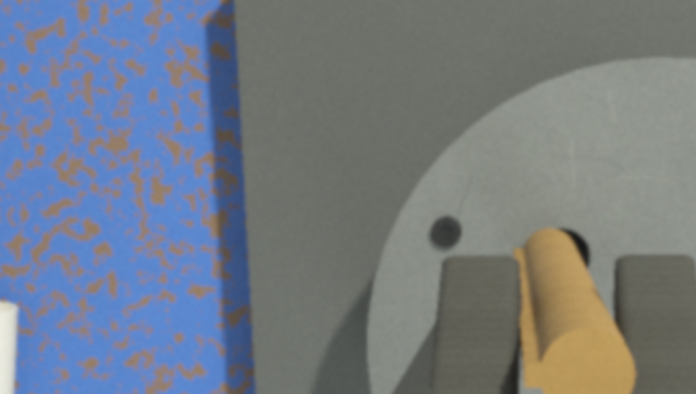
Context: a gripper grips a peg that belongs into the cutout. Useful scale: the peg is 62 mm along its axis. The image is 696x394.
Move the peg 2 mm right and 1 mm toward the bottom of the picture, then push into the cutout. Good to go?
No. Tilt the peg's tail end 3.9° left, pivoting on its tip. Then make that move, and push it straight in.
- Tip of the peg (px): (548, 254)
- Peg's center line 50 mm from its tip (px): (575, 338)
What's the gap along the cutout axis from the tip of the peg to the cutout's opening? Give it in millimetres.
Can't tell exactly from nearly end-on: probably 0 to 10 mm. A look from the side would settle it.
